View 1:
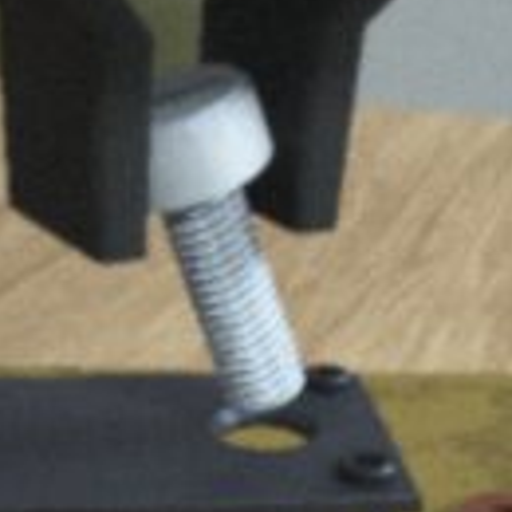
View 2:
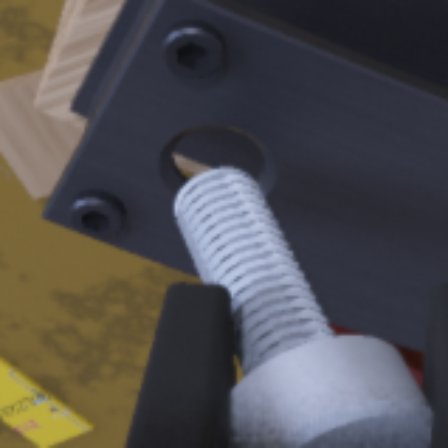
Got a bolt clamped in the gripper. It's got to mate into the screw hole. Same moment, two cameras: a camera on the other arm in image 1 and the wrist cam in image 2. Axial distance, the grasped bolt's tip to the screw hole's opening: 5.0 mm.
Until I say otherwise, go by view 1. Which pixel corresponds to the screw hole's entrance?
(264,426)

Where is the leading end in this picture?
(265,388)

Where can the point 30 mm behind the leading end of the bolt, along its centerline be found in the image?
(190,171)

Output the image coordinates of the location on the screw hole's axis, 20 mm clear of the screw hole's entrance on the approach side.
(269,269)

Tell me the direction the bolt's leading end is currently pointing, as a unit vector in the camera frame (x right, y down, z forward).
[0.26, 0.84, 0.48]

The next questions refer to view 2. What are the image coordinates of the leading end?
(215,198)

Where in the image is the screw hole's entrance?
(217,169)

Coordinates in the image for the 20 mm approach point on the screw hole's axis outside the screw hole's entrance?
(204,298)

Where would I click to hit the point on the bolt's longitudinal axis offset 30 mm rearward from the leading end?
(311,400)

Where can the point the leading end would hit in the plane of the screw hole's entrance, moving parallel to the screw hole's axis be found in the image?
(218,169)

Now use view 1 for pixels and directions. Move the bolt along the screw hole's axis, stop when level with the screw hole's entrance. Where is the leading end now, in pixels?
(264,426)

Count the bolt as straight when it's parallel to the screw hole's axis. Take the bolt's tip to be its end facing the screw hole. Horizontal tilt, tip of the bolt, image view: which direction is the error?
Right

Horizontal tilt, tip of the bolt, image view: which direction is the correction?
Left

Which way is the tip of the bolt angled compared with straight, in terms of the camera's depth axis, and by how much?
Away from the camera, 12.2°

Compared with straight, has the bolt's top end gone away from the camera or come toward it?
Toward
